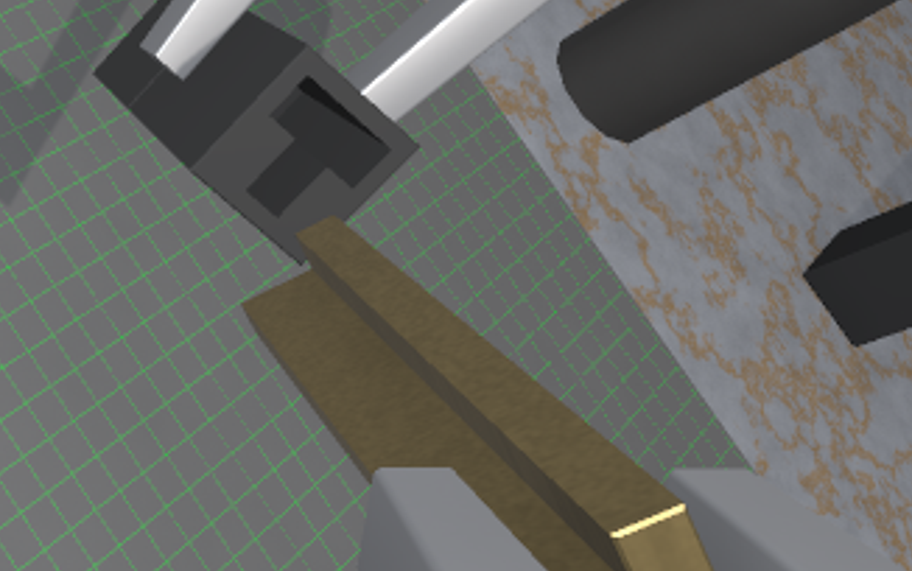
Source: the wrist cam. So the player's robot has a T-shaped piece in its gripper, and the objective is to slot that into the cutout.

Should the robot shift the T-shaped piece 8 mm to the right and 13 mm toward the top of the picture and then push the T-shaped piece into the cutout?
No. Tilt the T-shaped piece's back end 5° to the right and 4° toward the bottom of the picture, pivoting on its tip. Roll it 21° anticlockwise, as seen from its back end. Then make that move, and guide it straight in.
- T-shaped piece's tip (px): (301, 290)
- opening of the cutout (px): (305, 159)
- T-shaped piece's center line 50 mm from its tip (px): (409, 407)
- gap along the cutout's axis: 27 mm
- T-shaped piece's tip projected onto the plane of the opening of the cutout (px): (246, 234)
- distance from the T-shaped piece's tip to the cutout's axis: 15 mm
